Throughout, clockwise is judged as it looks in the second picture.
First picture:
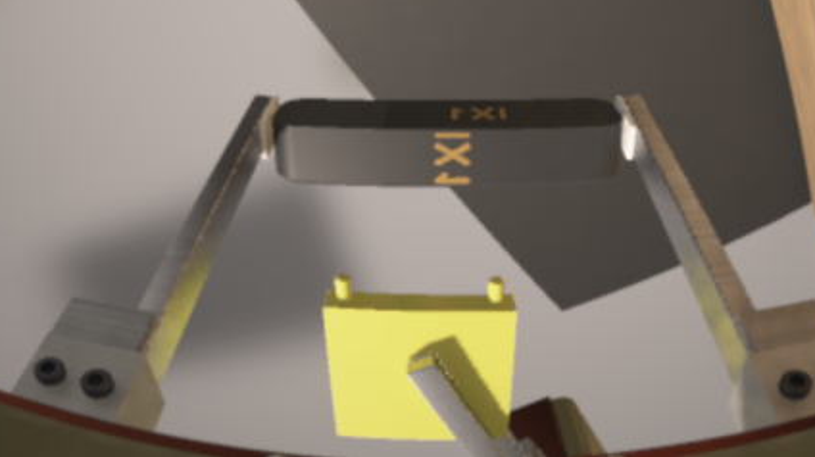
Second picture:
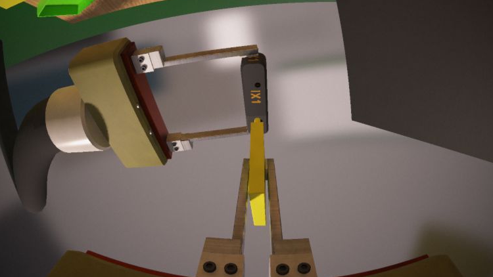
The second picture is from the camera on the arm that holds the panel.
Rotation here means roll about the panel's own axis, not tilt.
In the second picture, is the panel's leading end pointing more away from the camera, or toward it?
away
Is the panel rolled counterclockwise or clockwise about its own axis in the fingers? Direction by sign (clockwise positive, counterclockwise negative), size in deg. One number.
-3
